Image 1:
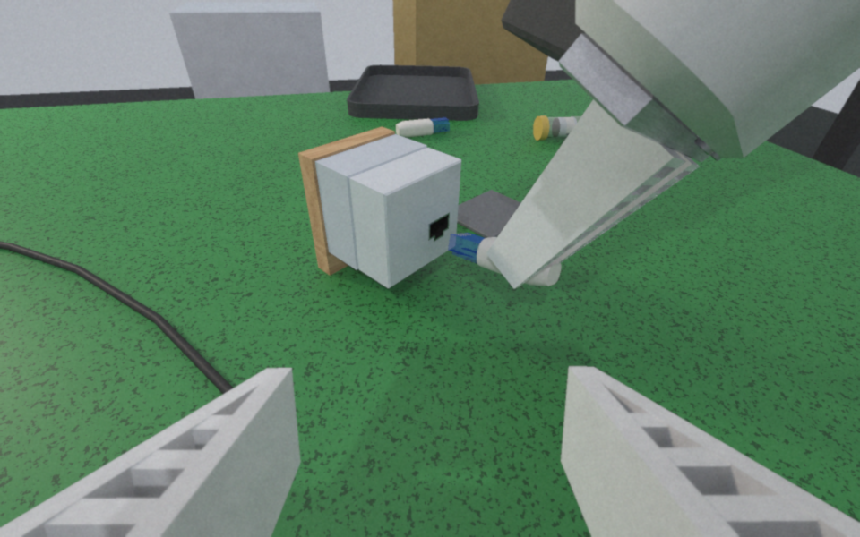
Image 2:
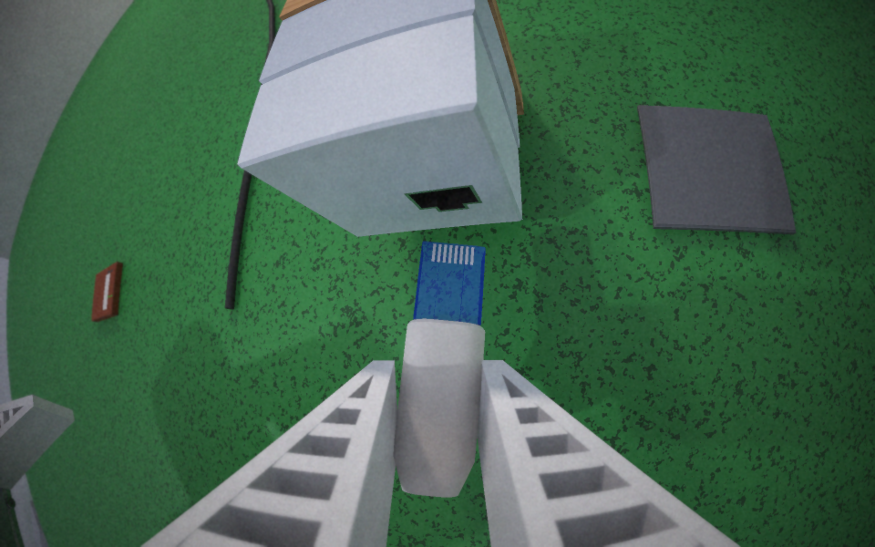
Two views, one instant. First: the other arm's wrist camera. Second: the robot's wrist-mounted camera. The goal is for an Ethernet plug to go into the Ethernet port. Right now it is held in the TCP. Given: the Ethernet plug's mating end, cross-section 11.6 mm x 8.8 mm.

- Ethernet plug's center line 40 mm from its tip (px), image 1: (543, 270)

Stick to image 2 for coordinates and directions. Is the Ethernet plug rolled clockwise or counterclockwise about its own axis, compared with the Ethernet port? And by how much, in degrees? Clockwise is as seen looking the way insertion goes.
Clockwise, 20 degrees

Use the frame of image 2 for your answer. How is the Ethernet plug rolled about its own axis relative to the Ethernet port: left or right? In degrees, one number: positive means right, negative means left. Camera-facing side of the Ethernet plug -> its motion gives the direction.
20
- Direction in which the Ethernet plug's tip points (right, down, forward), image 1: [-0.72, -0.31, 0.62]
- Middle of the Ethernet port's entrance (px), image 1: (439, 226)
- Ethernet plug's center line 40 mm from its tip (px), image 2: (432, 468)

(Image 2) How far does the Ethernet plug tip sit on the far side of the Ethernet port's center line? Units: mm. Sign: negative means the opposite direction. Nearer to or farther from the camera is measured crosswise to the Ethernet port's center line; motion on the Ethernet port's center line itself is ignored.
2.9

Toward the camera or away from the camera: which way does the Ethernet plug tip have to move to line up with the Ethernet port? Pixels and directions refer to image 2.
Toward

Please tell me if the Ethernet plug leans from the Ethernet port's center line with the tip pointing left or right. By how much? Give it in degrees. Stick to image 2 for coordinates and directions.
Right, 4 degrees
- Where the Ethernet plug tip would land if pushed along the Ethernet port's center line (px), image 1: (440, 232)

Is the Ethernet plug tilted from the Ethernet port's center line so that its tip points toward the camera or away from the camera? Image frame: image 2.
Away
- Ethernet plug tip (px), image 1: (457, 240)
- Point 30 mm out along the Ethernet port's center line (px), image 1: (498, 254)
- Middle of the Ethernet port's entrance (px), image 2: (444, 198)
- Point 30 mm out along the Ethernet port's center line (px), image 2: (440, 358)
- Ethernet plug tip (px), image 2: (453, 250)
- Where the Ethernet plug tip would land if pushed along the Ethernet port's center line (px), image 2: (453, 204)

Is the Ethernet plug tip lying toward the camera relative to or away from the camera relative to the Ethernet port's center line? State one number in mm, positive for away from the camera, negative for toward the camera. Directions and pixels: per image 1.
2.8

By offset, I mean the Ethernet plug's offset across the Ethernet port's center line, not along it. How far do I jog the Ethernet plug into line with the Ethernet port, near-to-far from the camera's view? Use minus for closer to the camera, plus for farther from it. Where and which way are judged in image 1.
-2.8 mm

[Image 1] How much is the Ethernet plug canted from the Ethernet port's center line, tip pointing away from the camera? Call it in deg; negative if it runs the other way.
6

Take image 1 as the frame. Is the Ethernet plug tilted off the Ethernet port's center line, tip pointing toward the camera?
No
